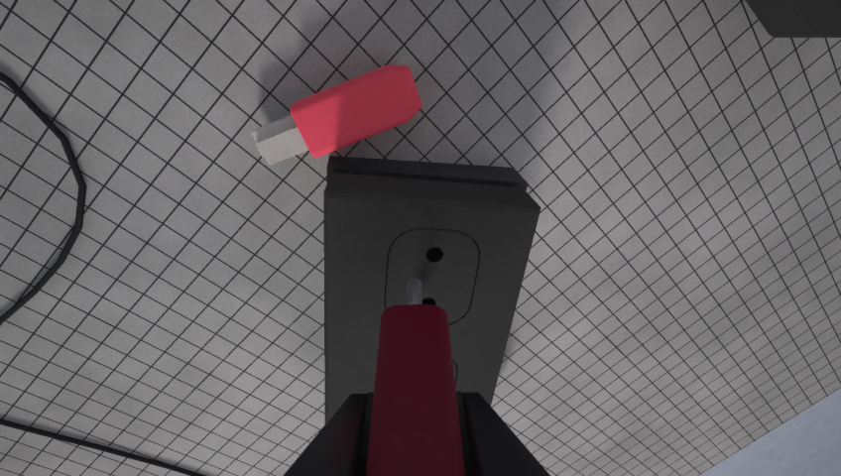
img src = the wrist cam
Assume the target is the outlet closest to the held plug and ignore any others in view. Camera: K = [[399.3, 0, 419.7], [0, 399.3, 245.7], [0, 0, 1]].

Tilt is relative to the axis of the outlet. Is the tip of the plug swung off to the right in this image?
Yes.

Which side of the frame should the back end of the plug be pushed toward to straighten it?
Right

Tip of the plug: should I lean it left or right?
Left.

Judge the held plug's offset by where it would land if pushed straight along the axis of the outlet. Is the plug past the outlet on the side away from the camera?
Yes

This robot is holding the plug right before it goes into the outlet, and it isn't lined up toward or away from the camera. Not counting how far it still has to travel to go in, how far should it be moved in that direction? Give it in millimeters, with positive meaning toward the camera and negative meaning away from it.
+3.5 mm

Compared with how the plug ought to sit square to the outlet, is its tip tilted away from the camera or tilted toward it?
Toward it

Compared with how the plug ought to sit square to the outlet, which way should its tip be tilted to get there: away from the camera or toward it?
Away from the camera

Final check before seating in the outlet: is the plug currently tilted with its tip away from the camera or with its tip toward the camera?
It is tilted with its tip 5° toward the camera.

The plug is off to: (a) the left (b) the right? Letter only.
a

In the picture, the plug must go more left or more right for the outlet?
More right

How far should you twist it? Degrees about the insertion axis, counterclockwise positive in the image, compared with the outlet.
-6

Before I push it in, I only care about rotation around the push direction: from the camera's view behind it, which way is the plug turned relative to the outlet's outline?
Counterclockwise

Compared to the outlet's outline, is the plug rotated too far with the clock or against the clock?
against
